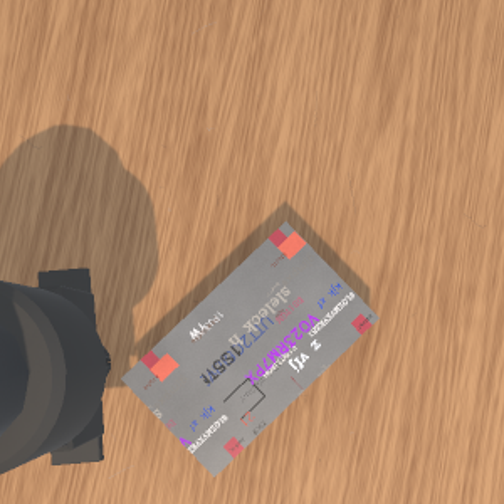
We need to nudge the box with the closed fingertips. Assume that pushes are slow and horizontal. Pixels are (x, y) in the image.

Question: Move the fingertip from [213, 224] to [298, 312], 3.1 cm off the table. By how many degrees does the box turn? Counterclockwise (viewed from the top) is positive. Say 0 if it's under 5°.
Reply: -30
